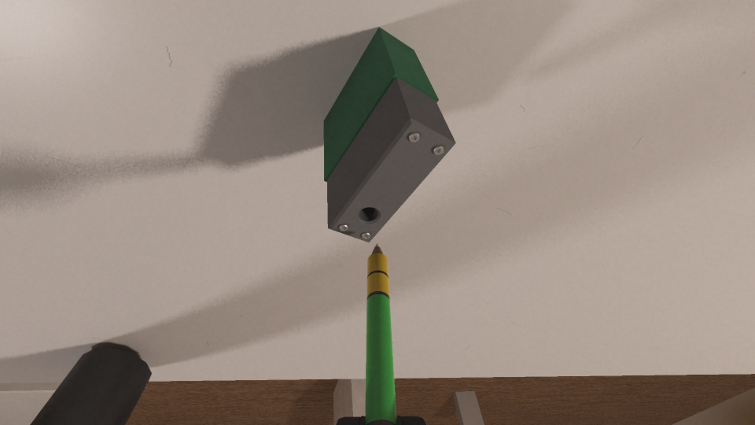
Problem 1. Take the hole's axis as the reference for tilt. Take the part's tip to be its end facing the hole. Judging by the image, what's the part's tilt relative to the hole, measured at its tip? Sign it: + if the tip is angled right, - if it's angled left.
5°
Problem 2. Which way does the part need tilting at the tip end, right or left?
Left
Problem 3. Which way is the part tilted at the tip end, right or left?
Right
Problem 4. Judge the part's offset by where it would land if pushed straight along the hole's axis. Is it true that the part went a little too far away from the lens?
Yes
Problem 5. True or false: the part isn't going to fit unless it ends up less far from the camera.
True
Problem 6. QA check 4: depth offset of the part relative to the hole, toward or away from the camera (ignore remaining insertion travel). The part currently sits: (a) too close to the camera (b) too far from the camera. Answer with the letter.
b
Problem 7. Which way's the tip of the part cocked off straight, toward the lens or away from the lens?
Away
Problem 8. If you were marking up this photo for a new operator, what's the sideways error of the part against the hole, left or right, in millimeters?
Right, 2.0 mm
